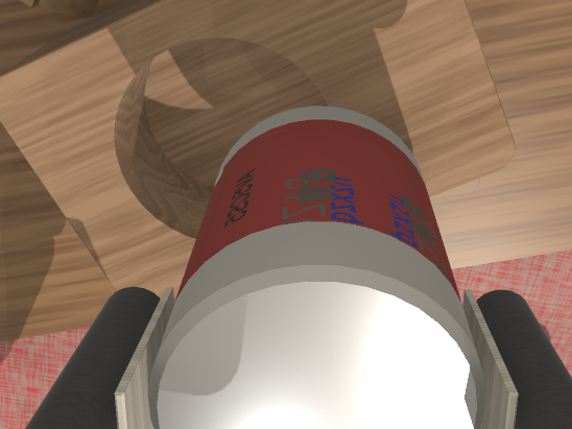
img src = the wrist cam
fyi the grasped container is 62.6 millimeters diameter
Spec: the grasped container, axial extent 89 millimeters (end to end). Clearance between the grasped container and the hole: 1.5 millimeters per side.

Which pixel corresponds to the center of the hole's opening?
[226, 148]
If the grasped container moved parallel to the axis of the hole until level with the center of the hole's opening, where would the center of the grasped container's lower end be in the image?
[320, 193]
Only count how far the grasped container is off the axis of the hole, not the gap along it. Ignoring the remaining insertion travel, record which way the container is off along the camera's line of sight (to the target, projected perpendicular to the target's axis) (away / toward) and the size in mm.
Away, 10 mm
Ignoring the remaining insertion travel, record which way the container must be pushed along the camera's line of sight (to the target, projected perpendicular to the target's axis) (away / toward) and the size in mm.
Toward, 10 mm
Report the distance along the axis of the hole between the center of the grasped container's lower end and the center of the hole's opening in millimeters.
8 mm
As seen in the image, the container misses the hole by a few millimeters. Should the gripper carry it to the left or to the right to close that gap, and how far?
To the left, 30 mm
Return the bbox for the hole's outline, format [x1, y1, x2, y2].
[114, 37, 337, 244]
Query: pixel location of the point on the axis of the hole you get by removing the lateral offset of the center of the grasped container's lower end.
[223, 158]
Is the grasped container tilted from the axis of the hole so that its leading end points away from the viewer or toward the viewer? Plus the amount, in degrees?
0 deg
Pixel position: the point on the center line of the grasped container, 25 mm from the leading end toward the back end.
[320, 246]
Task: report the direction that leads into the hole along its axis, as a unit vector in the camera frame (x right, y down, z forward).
[-0.03, -0.43, 0.90]
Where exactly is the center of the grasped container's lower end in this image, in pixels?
[320, 204]
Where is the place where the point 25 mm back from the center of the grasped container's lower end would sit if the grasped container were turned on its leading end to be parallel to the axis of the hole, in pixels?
[320, 246]
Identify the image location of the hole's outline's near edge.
[240, 39]
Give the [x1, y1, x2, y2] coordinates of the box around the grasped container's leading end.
[222, 110, 418, 287]
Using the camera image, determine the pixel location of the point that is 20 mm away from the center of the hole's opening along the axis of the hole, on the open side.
[217, 175]
